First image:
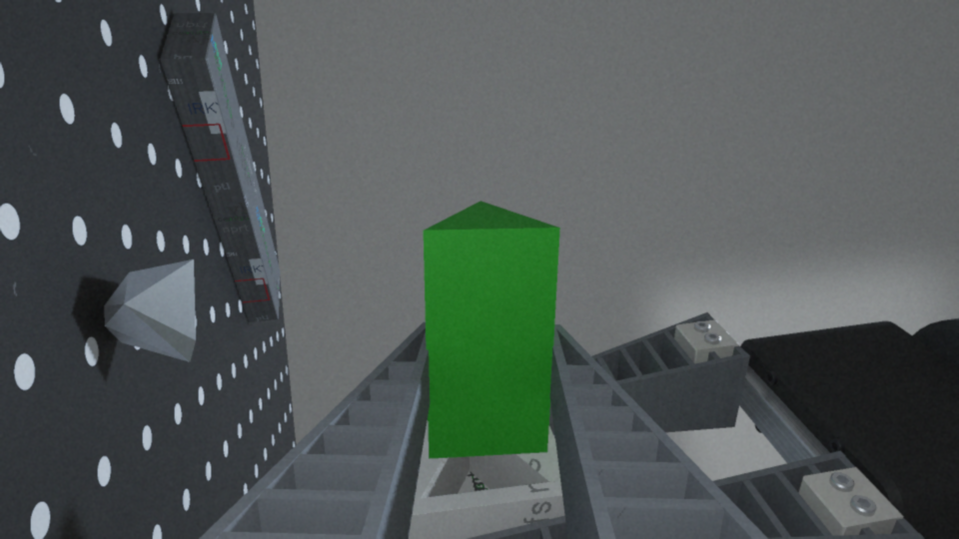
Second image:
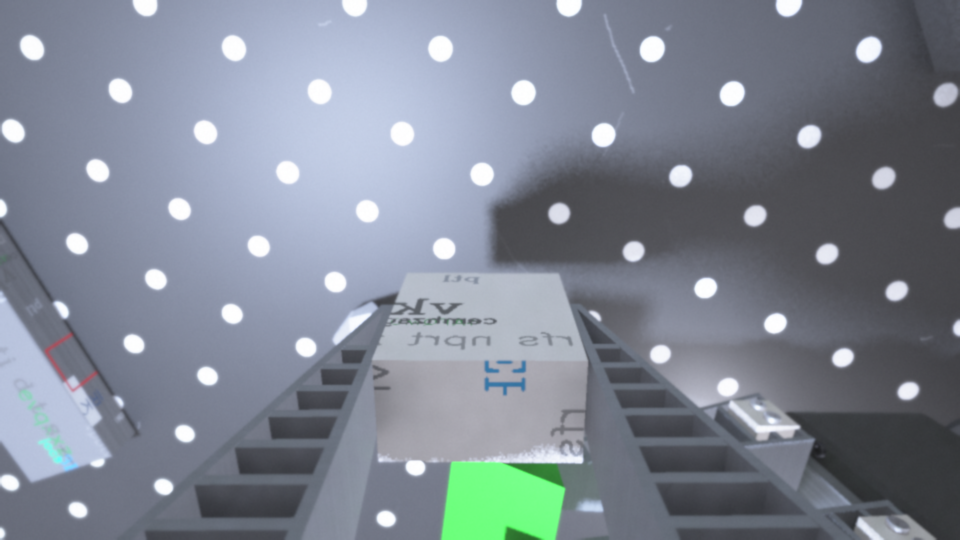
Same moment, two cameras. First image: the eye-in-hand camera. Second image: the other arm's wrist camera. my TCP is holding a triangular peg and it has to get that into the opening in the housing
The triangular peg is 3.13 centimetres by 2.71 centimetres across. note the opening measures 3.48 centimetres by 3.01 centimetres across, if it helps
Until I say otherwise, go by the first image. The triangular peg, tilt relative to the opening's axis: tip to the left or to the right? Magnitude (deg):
right, 1 degree
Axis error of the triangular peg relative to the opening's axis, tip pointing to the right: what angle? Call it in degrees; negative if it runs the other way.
+1
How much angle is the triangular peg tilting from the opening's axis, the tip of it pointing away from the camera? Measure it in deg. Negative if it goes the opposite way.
-7
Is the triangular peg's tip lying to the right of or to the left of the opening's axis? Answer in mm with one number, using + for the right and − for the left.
+0.5
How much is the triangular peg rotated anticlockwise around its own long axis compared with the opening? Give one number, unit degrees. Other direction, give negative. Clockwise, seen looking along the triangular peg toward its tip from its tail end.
-5
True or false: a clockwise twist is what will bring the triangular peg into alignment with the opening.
False
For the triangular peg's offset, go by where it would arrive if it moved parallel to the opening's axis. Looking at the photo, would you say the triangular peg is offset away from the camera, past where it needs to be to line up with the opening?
No
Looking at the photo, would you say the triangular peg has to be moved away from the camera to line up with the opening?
Yes
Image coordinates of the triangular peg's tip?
[485, 435]
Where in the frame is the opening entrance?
[482, 460]
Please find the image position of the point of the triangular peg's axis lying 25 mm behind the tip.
[486, 354]
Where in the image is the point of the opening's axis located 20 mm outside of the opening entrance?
[484, 406]
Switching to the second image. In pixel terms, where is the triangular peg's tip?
[520, 448]
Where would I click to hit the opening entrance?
[508, 407]
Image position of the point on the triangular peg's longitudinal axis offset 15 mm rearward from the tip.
[512, 494]
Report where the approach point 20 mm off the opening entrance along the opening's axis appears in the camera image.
[507, 471]
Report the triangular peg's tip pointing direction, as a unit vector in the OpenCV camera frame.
[0.12, -0.94, -0.31]
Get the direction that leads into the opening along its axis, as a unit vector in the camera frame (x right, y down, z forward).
[0.00, -0.95, -0.31]
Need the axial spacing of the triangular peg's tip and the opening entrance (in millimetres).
12.7 mm
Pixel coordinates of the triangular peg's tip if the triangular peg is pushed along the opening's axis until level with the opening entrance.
[521, 407]
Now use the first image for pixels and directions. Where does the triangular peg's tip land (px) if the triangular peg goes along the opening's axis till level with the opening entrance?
[483, 468]
